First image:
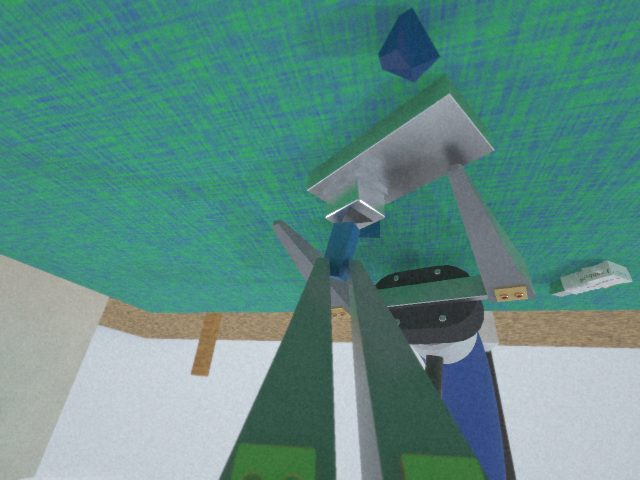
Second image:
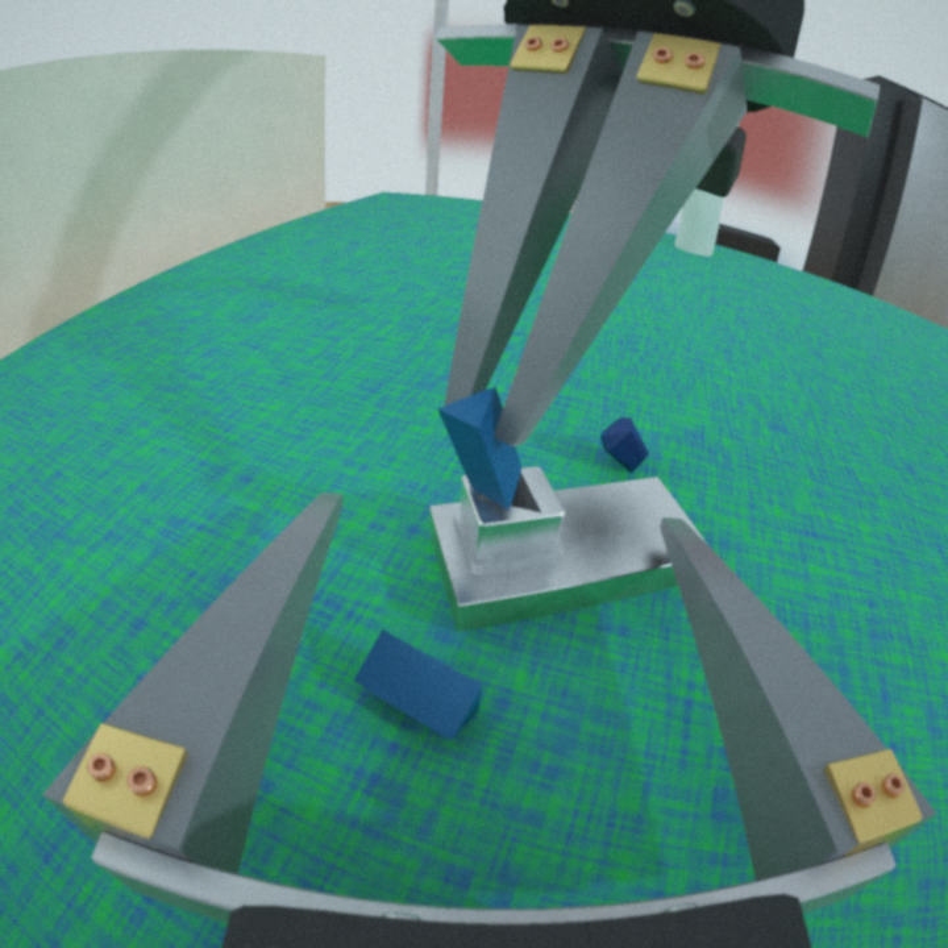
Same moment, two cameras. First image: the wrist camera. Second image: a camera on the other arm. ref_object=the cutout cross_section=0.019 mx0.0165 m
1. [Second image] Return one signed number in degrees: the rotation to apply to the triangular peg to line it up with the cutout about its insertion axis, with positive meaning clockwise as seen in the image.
-32
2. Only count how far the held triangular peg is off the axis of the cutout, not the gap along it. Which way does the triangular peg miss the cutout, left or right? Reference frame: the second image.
left
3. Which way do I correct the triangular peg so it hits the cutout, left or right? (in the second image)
right
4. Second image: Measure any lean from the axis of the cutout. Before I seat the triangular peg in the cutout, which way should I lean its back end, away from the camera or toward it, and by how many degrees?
Away from the camera, by 9 degrees.
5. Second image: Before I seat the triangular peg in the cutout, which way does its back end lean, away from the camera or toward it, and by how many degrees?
Toward the camera, by 9 degrees.
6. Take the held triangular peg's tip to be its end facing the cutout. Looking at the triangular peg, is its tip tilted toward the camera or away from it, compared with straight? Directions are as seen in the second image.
away
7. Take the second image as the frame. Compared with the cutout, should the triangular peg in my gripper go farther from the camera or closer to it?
It should go farther from the camera.
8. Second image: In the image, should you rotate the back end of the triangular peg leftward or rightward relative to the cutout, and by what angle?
Rightward, 19°
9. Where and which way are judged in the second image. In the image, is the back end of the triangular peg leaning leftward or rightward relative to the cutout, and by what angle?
Leftward, 19°
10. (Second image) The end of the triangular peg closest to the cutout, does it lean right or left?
It leans right.
